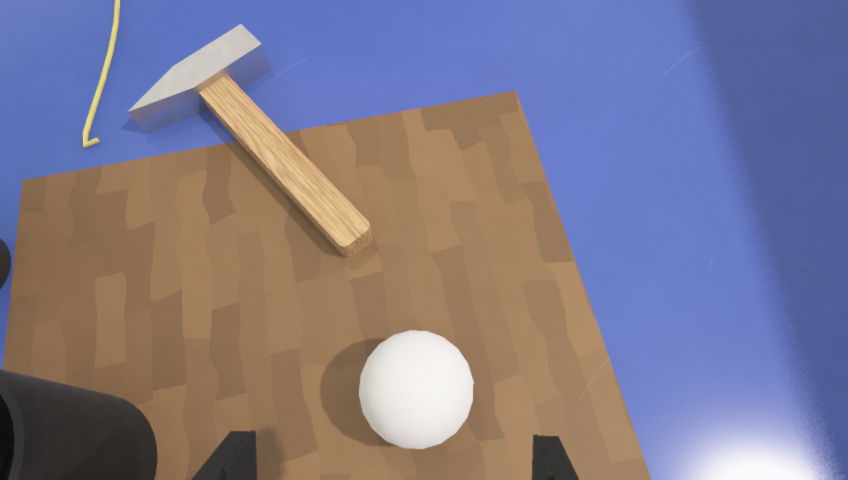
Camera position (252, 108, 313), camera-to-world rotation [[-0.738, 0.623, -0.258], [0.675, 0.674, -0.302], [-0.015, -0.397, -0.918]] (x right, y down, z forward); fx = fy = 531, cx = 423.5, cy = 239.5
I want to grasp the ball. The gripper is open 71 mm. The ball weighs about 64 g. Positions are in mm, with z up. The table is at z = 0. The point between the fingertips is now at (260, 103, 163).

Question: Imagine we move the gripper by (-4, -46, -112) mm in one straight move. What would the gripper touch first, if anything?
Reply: The ball

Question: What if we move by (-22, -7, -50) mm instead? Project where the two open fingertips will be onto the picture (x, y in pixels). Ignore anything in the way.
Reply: (337, 412) and (535, 415)
